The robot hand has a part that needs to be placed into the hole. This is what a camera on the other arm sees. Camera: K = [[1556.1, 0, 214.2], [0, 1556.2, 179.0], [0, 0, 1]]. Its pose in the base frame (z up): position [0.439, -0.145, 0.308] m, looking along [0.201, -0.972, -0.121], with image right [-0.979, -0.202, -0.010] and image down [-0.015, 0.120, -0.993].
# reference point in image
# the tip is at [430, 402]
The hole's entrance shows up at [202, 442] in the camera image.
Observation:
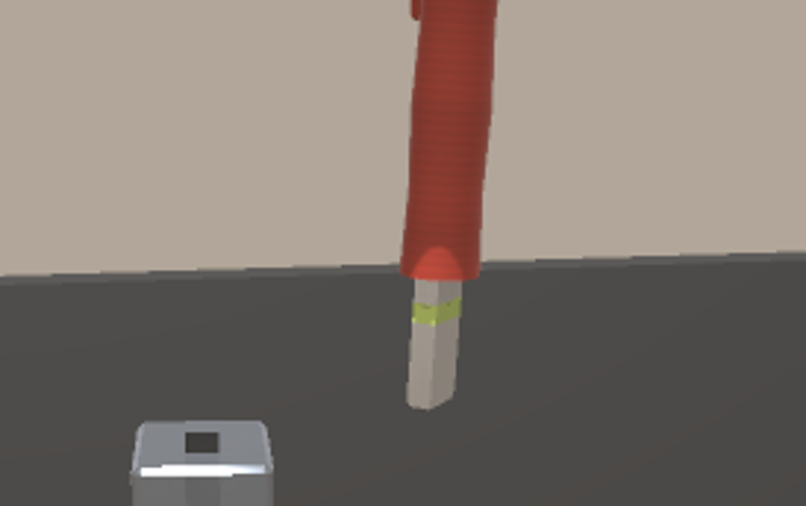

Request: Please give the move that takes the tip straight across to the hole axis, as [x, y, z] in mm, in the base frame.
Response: [14.4, 1.8, 0.0]
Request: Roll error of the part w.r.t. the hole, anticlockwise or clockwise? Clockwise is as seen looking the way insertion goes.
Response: clockwise
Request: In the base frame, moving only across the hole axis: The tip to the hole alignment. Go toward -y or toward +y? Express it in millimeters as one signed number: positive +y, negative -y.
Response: 1.8
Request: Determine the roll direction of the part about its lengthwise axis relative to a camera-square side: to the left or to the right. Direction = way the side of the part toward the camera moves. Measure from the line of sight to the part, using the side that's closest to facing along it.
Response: left
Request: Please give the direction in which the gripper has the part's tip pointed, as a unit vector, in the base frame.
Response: [0.06, 0.04, -1.00]
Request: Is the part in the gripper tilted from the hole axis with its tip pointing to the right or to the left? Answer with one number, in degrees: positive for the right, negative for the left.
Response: -3.9
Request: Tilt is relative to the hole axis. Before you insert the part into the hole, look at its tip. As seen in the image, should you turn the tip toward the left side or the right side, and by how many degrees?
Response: The right side, 3.9 degrees
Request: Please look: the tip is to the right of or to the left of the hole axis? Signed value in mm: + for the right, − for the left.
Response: 14.5
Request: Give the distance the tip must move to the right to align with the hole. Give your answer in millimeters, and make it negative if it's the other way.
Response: -14.5
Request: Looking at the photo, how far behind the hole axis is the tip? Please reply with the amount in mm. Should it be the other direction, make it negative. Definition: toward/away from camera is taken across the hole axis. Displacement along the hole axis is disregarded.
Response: -0.2
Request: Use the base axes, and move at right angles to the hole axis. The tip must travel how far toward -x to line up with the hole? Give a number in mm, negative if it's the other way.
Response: -14.4
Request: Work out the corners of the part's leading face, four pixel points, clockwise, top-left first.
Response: [409, 406], [431, 394], [450, 398], [429, 409]
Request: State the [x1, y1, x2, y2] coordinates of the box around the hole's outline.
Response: [185, 432, 219, 453]
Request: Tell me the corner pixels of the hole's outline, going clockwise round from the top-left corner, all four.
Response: [185, 432], [218, 432], [219, 453], [185, 453]
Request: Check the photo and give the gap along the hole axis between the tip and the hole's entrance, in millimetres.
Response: 2.7 mm
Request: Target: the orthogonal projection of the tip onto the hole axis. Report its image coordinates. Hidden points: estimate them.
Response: [201, 400]
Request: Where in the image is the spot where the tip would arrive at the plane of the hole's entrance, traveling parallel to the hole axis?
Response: [430, 444]
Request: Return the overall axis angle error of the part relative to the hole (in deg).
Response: 4.0 deg
